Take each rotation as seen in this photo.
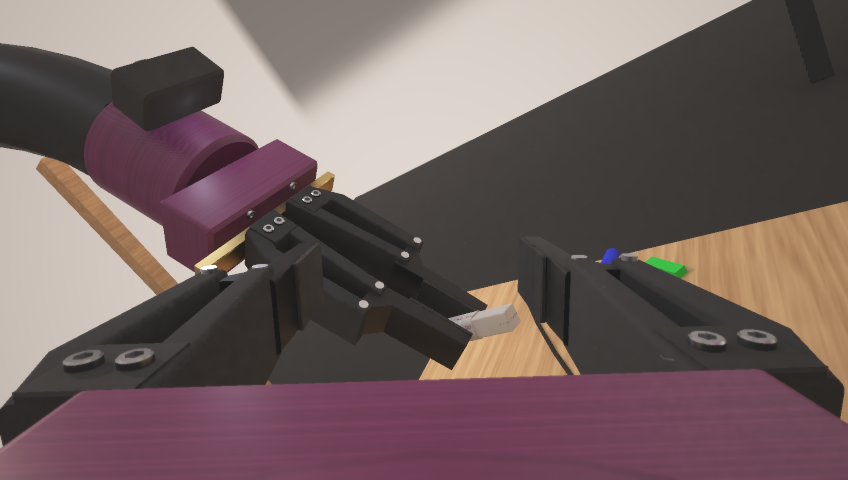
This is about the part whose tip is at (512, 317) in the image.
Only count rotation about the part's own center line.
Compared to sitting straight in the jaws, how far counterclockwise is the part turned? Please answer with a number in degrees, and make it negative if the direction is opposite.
-14
